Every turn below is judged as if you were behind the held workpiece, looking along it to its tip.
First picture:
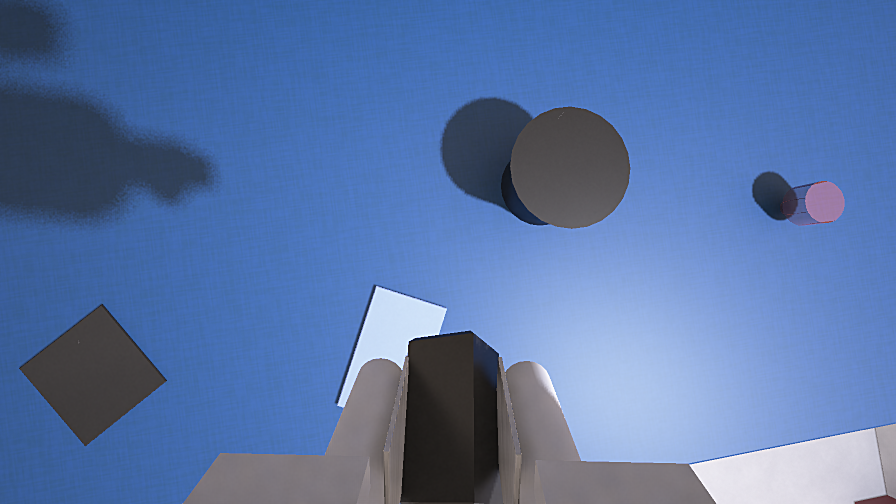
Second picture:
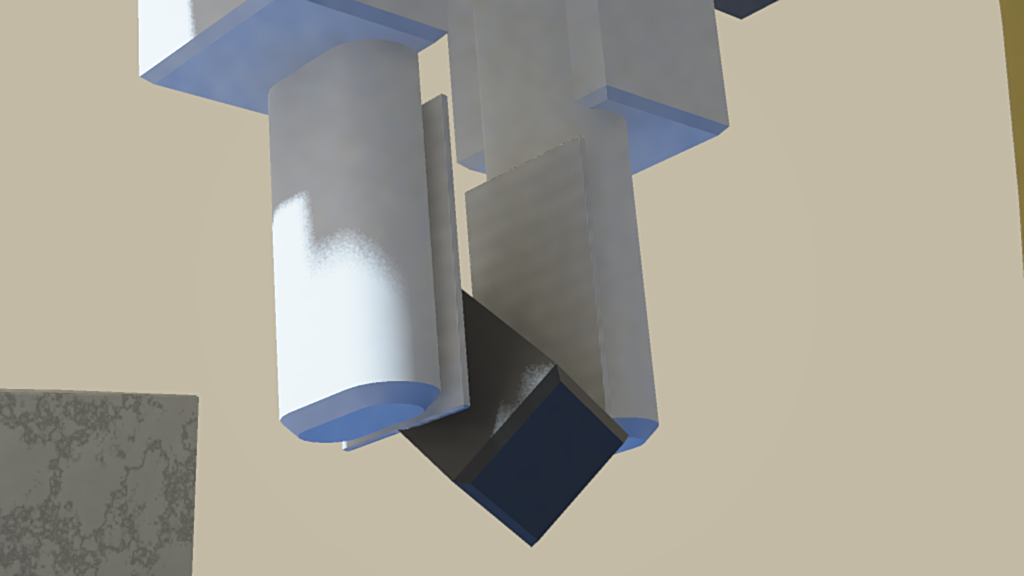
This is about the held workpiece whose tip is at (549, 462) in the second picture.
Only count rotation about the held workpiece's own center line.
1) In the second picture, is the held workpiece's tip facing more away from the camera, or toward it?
Toward
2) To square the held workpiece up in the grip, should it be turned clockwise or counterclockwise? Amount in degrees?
Clockwise, 24.7 degrees
